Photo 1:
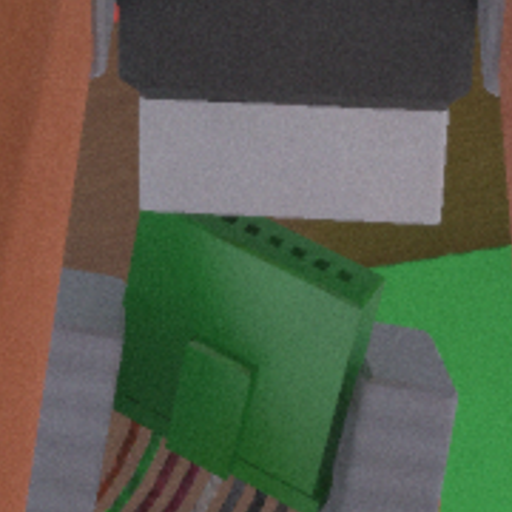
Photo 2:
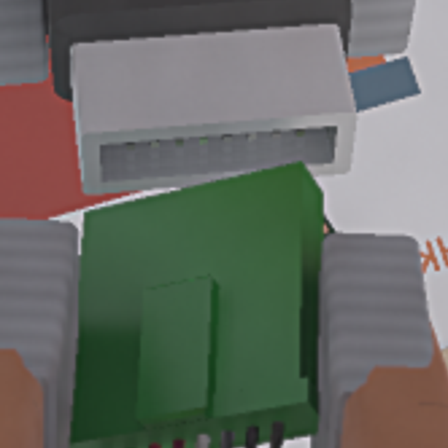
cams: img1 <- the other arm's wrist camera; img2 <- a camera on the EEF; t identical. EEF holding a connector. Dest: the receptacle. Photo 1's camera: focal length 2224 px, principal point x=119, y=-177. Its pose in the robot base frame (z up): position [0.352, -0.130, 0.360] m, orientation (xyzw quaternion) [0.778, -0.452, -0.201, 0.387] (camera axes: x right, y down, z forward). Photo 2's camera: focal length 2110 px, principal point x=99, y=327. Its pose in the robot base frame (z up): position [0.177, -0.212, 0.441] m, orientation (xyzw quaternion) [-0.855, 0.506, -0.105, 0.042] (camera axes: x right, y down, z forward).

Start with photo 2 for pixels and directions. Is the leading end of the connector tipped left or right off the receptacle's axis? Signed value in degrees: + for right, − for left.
9.3

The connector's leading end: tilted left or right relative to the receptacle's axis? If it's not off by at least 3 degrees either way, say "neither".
right

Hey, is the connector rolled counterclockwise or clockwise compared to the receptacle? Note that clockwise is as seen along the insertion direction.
counterclockwise

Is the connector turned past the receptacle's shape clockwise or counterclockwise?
counterclockwise

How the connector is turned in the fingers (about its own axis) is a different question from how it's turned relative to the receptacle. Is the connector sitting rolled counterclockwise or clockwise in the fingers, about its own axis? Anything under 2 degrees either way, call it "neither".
counterclockwise

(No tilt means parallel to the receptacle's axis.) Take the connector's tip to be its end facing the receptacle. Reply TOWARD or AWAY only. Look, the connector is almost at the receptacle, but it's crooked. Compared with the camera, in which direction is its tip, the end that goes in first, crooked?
TOWARD

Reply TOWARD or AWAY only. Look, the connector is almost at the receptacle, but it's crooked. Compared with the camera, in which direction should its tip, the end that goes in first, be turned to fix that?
AWAY
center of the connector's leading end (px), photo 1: x=263, y=235
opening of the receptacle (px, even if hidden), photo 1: x=289, y=186
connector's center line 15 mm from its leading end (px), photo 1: x=231, y=377
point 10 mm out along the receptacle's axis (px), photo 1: x=286, y=293
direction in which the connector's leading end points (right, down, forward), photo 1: [0.14, -0.85, -0.51]
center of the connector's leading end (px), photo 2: x=202, y=198
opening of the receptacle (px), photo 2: x=218, y=154
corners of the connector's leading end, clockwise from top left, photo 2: x=84, y=208, x=302, y=157, x=323, y=189, x=108, y=237
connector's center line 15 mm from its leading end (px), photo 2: x=195, y=358
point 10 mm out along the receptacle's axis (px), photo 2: x=234, y=250
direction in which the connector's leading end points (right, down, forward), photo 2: [0.06, -0.85, 0.52]
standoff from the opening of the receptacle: 4.6 mm
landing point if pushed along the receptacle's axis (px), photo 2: x=195, y=155
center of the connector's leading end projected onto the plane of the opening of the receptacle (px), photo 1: x=265, y=185
